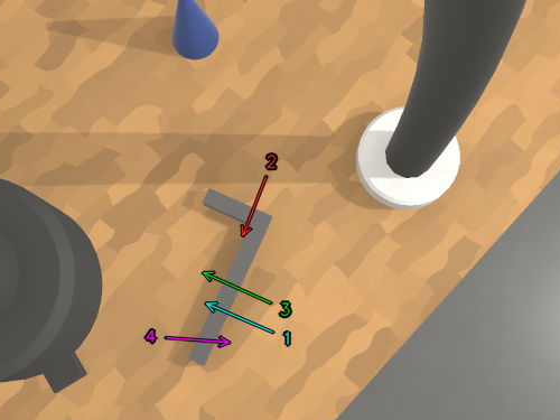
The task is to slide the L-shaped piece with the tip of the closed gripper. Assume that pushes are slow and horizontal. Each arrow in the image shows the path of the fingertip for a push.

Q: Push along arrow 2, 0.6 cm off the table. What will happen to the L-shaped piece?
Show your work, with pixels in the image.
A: The push goes from [266, 176] to [243, 235].
In the image, it goes mostly down.
The center of mass is at [230, 267].
The push's line passes through the center of mass.
Pushing down, through the center of mass, slides it with almost no turn.
Answer: It slides along with almost no turn.
